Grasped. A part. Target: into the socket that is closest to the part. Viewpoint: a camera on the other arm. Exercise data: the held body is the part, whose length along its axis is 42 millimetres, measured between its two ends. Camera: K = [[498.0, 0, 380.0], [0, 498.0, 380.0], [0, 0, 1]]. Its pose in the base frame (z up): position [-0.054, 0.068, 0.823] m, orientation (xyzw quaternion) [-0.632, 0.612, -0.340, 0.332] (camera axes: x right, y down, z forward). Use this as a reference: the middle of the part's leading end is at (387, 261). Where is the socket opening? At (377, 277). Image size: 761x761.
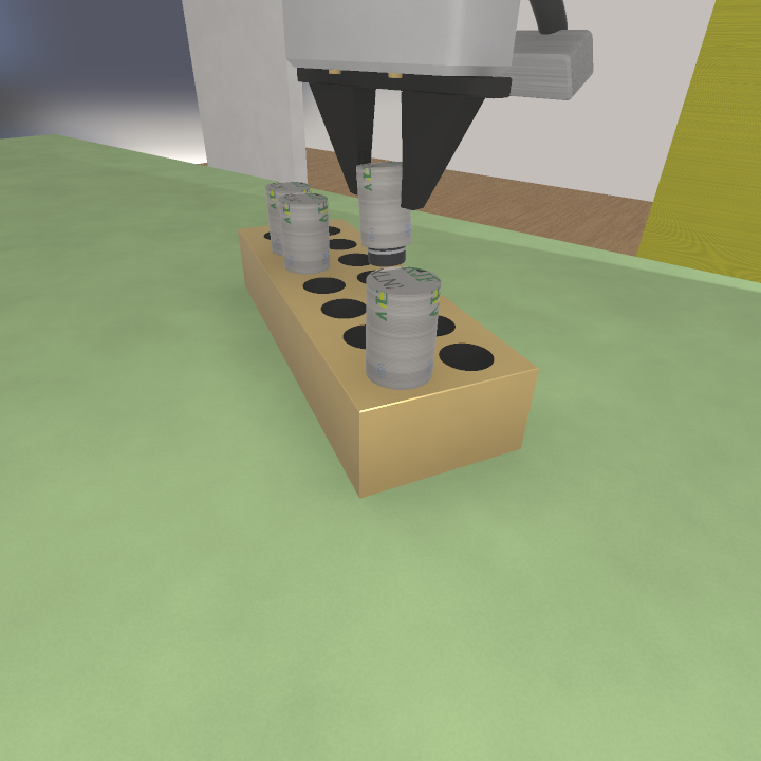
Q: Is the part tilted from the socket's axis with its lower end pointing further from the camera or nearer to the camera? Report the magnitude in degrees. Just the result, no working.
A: 5° nearer

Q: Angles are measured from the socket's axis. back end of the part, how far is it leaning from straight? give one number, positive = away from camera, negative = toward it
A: +5°

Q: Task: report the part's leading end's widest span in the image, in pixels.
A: 35

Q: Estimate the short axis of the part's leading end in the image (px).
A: 10

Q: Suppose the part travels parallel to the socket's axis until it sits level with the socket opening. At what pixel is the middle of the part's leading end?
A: (386, 281)

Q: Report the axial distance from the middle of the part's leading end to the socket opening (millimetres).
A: 10

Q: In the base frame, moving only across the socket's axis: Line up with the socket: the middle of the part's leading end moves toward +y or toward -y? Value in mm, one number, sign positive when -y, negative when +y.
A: -5

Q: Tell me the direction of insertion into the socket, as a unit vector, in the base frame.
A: [0.00, 0.00, -1.00]

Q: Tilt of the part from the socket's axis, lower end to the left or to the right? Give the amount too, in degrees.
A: 4° right

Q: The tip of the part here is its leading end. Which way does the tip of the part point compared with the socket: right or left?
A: Right

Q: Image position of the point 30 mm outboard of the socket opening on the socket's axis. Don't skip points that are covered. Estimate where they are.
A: (378, 215)

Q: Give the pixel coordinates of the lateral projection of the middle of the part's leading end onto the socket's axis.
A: (377, 258)

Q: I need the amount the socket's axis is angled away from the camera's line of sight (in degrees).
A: 68

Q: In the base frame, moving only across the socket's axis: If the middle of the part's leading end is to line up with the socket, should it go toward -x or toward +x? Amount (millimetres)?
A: 4 mm +x

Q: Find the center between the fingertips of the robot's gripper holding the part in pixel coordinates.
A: (385, 201)
